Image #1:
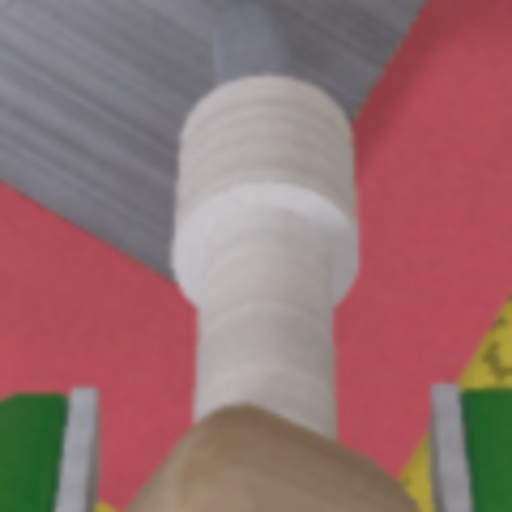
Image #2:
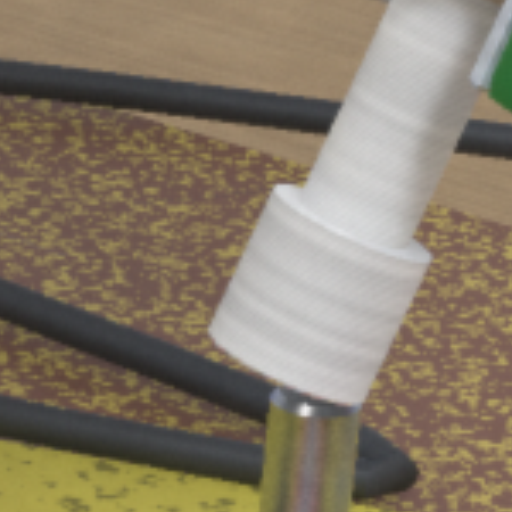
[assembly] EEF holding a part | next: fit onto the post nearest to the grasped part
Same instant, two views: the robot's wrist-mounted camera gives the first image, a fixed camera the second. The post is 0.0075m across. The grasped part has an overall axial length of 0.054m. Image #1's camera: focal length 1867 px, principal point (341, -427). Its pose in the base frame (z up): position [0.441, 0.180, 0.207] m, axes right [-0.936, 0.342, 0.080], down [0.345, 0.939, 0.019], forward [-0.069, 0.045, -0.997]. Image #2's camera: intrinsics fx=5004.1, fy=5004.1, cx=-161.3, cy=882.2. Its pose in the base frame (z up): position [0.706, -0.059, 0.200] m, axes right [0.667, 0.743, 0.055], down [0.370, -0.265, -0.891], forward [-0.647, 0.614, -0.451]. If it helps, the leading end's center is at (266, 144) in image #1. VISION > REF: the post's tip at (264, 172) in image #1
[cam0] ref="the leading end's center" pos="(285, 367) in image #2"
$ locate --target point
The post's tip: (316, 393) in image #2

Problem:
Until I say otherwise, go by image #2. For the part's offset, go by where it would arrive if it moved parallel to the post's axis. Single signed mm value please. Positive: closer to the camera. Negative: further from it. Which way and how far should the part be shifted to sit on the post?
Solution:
-1.4
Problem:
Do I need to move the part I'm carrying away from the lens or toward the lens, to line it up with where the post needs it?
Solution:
I need to move it away from the lens.
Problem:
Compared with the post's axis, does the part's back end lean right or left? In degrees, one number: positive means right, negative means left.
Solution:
+19
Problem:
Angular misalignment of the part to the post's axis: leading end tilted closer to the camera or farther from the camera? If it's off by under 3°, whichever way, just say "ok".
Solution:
Closer
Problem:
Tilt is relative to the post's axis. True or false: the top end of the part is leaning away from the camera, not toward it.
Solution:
True
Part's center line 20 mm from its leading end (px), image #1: (265, 327)
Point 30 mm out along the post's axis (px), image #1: (282, 325)
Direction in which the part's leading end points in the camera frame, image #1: [-0.03, -0.36, 0.93]
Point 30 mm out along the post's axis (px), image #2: (354, 37)
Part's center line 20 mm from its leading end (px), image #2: (390, 143)
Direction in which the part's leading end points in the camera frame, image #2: [-0.39, 0.86, 0.33]
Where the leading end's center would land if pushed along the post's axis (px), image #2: (282, 395)
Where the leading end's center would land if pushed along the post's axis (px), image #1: (265, 135)
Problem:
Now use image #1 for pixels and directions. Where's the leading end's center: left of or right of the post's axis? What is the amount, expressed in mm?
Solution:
0.5 mm right
